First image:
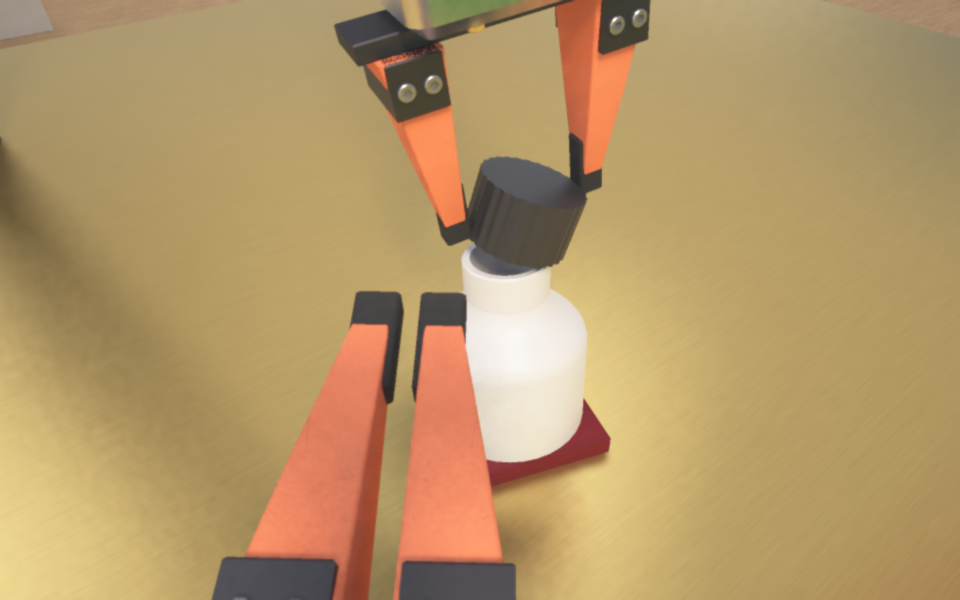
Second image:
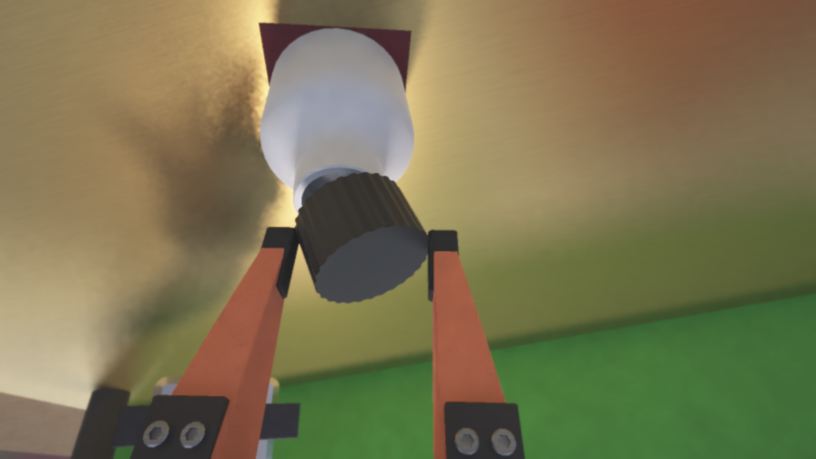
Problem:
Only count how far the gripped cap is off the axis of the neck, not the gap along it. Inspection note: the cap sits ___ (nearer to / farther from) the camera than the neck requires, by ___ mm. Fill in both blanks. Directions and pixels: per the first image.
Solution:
Farther from, 1.5 mm
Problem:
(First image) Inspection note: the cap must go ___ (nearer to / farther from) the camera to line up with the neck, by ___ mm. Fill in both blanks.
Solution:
Nearer to, 1.5 mm
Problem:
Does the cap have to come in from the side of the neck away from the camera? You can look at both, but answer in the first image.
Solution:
Yes
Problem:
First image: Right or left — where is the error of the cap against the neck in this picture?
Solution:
Right
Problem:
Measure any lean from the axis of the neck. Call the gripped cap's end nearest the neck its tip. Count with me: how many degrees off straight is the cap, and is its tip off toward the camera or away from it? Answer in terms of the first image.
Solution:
2 degrees, toward the camera.
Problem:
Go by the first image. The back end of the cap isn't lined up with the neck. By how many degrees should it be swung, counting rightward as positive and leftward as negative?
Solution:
-18°
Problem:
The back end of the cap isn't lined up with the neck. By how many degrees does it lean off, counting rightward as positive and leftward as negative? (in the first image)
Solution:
+18°
